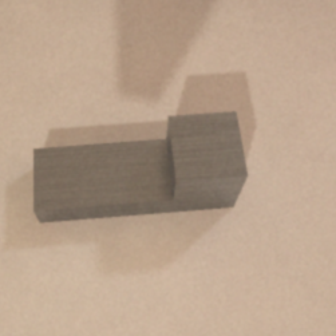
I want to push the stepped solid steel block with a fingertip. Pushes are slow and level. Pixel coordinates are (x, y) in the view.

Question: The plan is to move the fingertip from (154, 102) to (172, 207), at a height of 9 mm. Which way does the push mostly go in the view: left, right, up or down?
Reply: down

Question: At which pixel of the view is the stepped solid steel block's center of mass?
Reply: (154, 172)

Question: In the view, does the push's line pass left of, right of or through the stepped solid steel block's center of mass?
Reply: Right of it

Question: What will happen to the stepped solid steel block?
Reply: It slides, and turns clockwise by about 40° (seen from above).
